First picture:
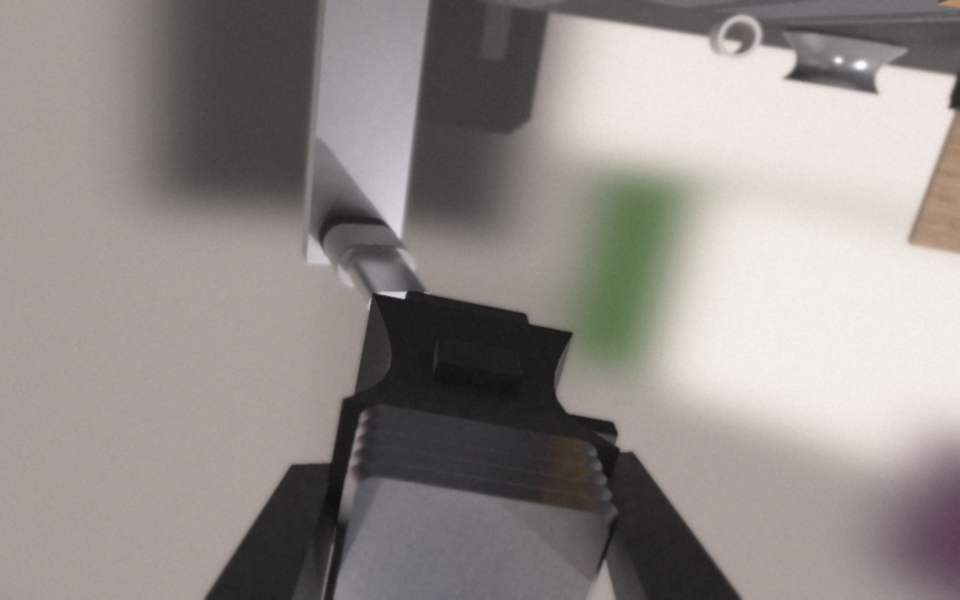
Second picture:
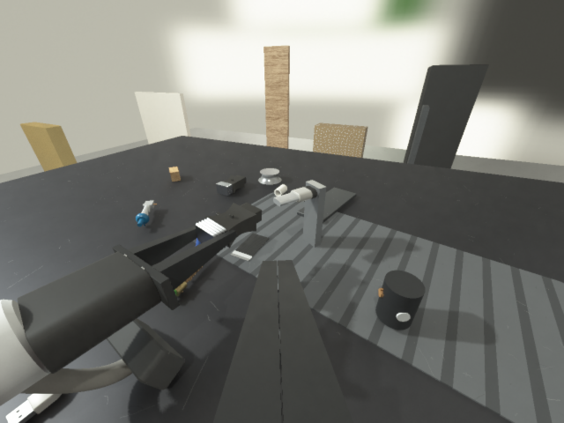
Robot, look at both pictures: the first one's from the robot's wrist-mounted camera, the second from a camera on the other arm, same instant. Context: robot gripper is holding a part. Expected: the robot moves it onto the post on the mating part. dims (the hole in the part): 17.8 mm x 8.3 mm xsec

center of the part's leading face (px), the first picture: [460, 335]
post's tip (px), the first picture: [403, 306]
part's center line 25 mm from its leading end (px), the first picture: [462, 394]
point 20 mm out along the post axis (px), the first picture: [427, 342]
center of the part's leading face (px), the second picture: [254, 211]
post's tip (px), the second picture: [276, 202]
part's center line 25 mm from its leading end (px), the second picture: [238, 220]
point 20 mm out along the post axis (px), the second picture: [261, 206]
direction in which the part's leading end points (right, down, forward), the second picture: [0.62, -0.39, 0.68]
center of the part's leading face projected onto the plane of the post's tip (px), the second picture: [275, 204]
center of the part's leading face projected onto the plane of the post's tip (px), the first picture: [420, 284]
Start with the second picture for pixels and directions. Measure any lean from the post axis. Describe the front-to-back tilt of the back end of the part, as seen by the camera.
Leaning toward the camera
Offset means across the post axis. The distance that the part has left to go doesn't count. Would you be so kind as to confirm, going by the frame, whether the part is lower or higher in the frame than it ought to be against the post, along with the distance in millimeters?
Lower, 3 mm
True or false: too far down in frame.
True
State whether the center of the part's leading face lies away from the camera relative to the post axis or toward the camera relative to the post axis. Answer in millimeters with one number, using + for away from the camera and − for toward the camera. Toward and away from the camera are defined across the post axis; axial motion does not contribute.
6
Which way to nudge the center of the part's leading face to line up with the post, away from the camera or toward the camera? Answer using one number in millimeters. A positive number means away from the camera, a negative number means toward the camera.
-6
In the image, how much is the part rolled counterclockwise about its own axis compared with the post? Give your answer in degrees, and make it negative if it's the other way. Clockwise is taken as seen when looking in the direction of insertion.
-4
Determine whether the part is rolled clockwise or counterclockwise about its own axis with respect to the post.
clockwise
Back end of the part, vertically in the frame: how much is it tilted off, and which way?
10°, down
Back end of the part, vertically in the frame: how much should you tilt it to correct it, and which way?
10°, up
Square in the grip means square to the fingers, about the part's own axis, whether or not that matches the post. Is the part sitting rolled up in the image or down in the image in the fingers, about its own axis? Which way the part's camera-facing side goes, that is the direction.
down
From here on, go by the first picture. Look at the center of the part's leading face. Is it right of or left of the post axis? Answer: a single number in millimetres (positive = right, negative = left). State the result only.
4
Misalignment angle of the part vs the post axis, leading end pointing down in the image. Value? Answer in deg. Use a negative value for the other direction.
3
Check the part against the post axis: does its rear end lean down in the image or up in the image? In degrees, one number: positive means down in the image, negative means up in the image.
-3
